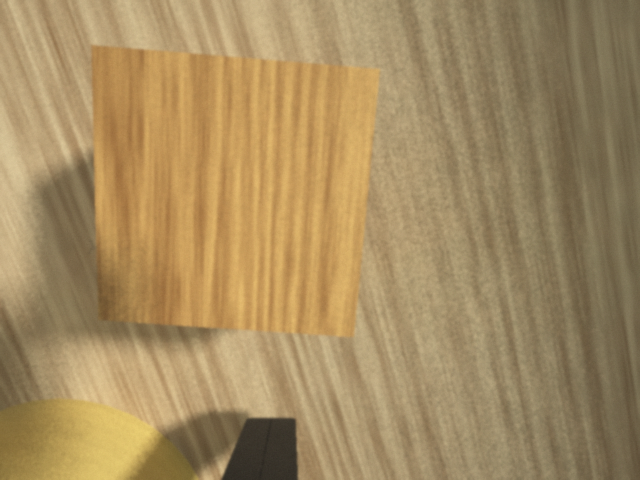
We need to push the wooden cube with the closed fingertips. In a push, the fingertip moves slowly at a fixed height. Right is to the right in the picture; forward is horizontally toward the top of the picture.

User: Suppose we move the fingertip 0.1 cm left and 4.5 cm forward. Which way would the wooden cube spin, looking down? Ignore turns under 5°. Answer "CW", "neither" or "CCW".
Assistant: neither

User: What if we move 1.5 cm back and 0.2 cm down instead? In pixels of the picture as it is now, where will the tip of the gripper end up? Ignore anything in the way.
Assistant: (274, 475)

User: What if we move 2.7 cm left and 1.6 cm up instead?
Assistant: (130, 479)

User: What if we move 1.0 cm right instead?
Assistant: (314, 426)
